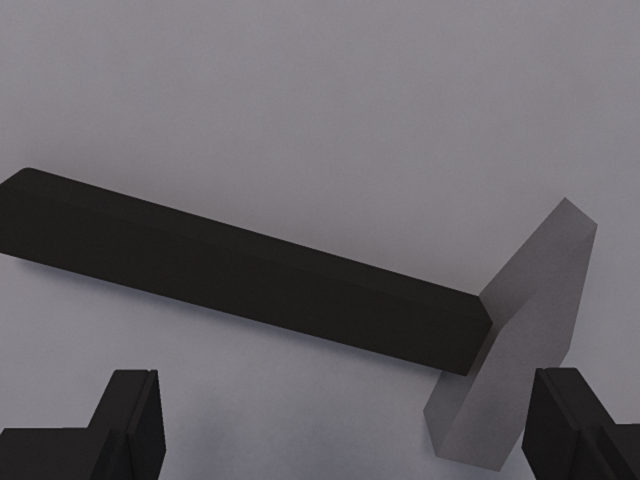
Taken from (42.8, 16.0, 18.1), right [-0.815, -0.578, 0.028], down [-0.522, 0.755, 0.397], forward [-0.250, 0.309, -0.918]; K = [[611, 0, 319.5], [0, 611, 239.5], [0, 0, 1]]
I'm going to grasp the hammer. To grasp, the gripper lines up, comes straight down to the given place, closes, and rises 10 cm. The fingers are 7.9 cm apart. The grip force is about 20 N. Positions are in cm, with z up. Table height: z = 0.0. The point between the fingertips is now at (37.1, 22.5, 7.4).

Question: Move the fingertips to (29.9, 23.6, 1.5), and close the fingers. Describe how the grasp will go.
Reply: It's held firmly, and lifts cleanly.
